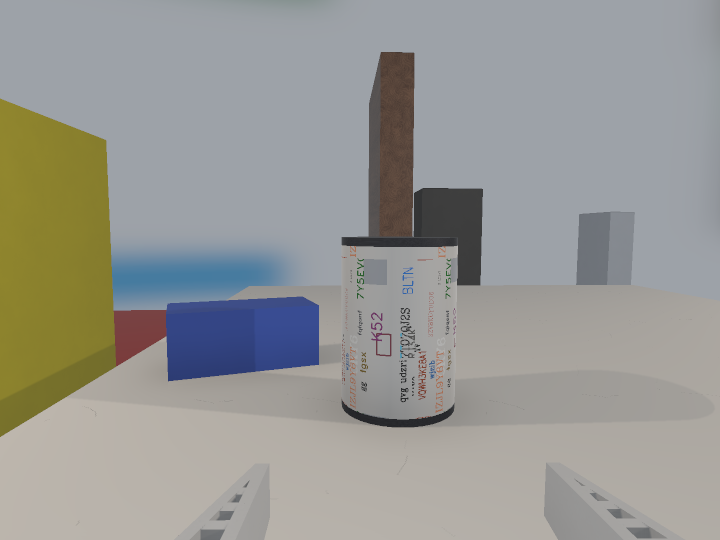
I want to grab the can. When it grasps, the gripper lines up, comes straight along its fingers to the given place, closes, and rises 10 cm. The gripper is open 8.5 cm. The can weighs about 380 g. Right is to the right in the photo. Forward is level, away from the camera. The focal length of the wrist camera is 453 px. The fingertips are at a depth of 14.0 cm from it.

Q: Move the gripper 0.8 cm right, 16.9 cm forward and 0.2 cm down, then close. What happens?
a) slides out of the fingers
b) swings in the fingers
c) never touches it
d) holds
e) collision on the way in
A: d

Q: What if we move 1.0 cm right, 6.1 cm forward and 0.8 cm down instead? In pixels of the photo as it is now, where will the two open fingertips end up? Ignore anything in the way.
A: (319, 428) and (510, 428)

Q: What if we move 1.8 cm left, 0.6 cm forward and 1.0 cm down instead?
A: (217, 507) and (480, 506)
